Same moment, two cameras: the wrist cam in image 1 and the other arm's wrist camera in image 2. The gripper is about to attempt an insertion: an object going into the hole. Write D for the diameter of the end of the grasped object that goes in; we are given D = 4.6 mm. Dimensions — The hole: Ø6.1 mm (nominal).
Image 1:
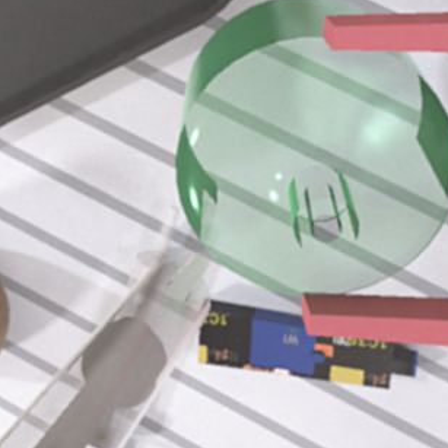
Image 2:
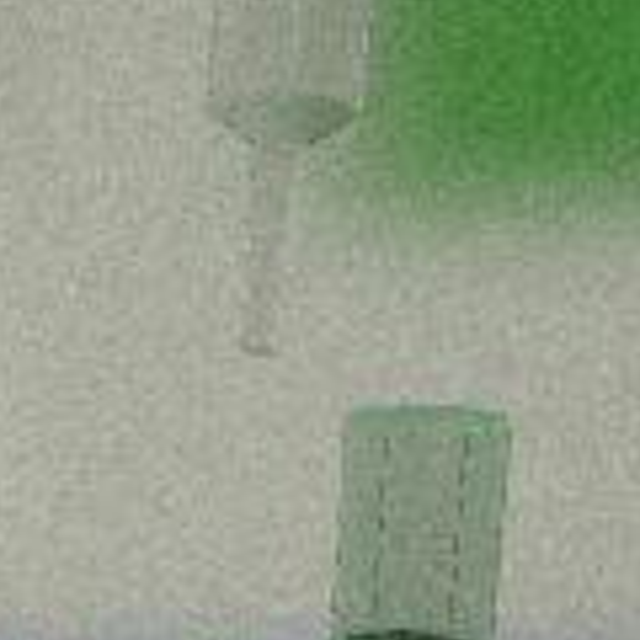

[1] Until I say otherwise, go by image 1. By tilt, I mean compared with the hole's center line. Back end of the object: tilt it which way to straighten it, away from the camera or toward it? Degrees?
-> Away from the camera, 7°
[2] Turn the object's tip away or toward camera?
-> toward
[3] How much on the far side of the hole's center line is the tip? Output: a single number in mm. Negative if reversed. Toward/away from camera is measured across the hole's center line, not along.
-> +5
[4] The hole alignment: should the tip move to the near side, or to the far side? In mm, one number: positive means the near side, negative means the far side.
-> +5
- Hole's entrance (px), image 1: (326, 228)
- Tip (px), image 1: (201, 260)
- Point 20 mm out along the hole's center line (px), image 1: (335, 272)
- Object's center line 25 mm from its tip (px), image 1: (168, 304)
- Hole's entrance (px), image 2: (427, 414)
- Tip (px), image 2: (260, 351)
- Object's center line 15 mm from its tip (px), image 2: (275, 182)
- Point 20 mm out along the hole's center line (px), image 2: (447, 148)
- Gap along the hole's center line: 2 mm
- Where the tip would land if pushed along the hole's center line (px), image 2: (259, 377)
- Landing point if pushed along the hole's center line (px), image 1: (201, 255)
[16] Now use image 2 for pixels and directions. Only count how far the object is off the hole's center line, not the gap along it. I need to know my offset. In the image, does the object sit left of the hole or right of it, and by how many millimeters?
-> Left of it, 14 mm
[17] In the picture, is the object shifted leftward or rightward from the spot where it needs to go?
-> It's shifted leftward.
